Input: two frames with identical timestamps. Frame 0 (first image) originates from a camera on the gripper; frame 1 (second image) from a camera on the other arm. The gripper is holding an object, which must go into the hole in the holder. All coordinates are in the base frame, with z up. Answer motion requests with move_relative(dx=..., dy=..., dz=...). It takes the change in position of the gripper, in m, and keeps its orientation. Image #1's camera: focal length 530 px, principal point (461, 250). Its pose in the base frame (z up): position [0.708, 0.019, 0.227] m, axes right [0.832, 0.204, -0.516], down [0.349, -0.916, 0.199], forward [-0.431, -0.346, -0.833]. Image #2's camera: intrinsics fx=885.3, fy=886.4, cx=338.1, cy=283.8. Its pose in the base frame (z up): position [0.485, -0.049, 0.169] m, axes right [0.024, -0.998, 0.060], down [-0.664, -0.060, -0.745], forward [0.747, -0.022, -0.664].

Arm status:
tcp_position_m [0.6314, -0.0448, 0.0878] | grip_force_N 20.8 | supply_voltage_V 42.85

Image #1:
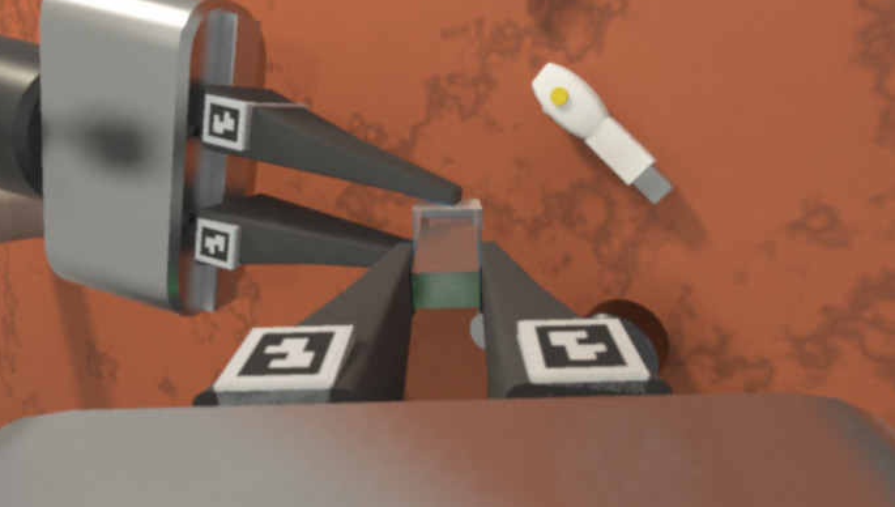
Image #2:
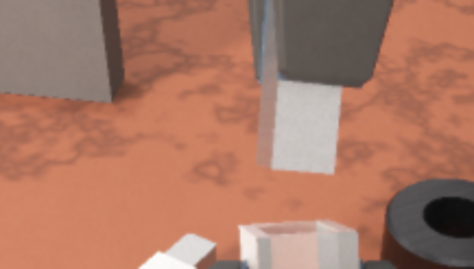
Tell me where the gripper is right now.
[0.6314, -0.0448, 0.0878]
